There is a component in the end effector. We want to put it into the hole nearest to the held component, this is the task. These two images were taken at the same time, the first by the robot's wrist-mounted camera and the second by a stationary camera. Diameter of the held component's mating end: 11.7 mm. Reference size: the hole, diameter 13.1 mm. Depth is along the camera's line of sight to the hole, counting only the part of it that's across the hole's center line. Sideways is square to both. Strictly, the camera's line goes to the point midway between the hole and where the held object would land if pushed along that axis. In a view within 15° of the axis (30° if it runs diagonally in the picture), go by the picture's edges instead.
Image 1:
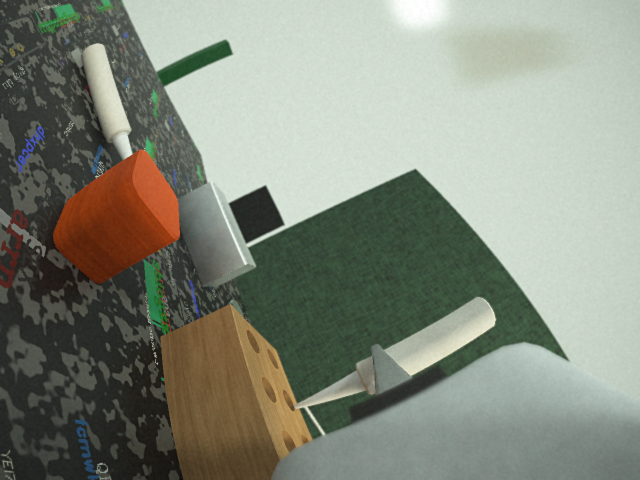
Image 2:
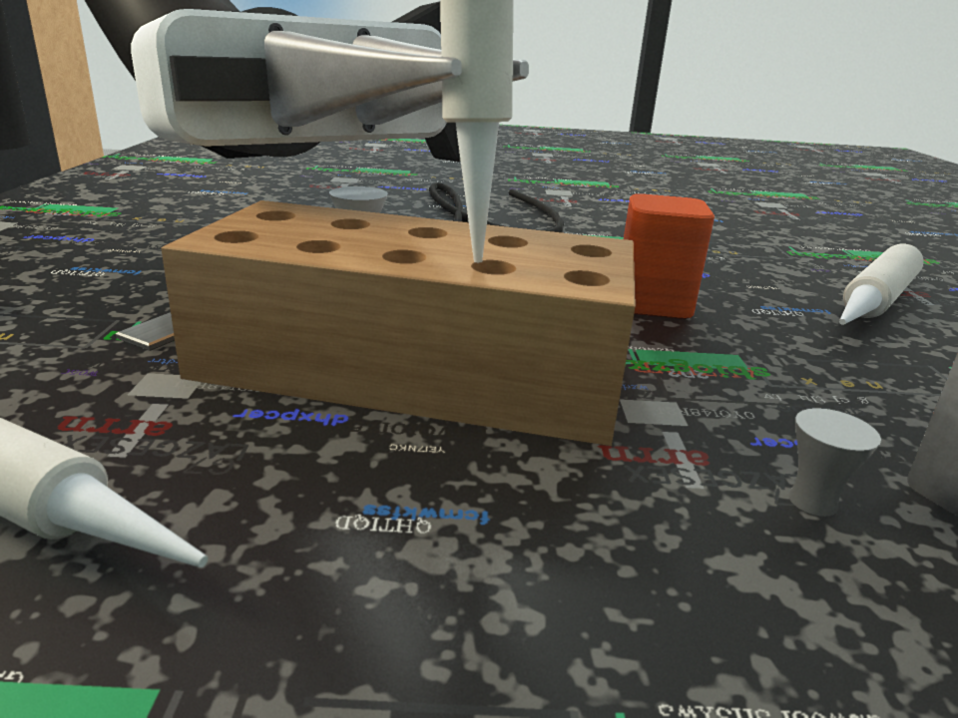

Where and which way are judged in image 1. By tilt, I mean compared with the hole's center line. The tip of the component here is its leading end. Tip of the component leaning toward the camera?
No
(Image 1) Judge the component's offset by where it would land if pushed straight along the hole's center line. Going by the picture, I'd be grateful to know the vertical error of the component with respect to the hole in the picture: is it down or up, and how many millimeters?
Down, 4.7 mm
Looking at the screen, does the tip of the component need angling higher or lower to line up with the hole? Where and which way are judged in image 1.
Lower
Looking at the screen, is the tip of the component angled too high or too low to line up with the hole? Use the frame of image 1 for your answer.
Too high
